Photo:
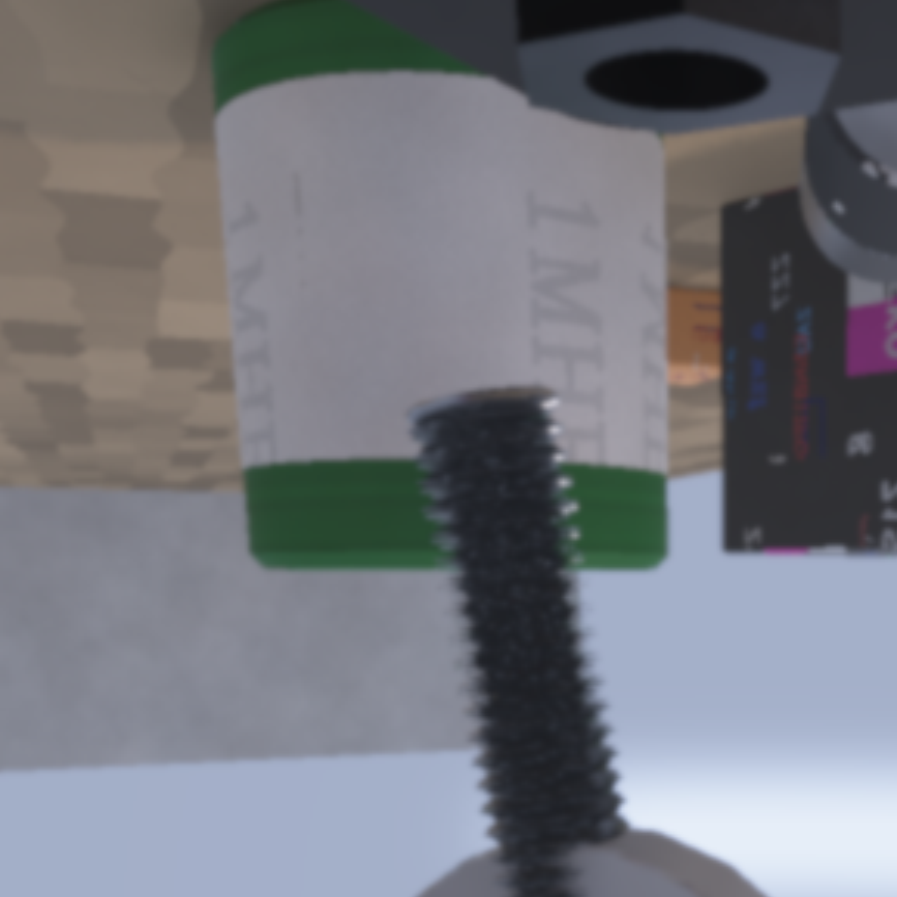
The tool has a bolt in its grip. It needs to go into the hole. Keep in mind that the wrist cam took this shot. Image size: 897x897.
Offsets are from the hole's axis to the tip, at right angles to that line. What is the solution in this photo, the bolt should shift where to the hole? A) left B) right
B
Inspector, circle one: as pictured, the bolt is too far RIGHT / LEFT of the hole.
Left
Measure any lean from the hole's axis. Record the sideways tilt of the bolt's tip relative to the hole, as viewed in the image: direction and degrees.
Left, 8.2°
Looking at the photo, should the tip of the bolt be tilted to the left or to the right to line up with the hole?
To the right.
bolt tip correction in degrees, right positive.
8.2
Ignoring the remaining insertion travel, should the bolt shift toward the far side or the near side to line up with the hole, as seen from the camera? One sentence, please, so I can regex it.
It should shift toward the near side.
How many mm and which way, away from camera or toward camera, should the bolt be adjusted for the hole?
7.5 mm toward the camera.
